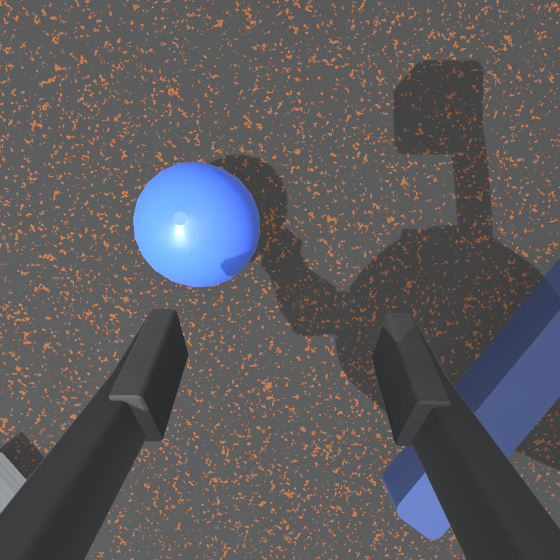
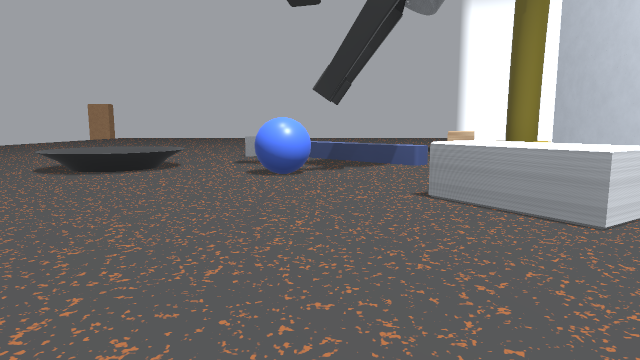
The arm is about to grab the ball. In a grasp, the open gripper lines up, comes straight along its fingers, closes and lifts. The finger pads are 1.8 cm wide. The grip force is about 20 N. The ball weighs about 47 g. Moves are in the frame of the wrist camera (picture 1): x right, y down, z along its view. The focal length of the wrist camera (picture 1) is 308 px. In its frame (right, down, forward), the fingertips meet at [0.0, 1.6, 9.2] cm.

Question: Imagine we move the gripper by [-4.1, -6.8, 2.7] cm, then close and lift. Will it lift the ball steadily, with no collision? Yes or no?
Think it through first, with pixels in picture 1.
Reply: Open fingertips: [99, 145] and [250, 147]
Their height above the table: 4.3 cm
Way in: clear.
The fingers overlap it by 1.5 cm from their tips.
They meet a corner or a slope.
That's too steep for friction to hold.
Answer: No

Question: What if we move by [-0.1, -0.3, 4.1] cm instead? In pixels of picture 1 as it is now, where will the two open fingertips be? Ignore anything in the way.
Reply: [211, 309] and [346, 312]

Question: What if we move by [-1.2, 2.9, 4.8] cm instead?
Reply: [189, 379] and [317, 381]

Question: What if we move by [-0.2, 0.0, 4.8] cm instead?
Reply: [212, 315] and [340, 317]

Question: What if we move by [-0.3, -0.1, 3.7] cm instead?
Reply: [204, 316] and [343, 318]

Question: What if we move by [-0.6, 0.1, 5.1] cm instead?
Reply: [205, 316] and [330, 318]

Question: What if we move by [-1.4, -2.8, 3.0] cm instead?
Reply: [170, 248] and [317, 251]

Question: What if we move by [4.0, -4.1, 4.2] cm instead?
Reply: [305, 221] and [439, 223]

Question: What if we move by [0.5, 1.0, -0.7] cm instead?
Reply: [192, 374] and [402, 378]
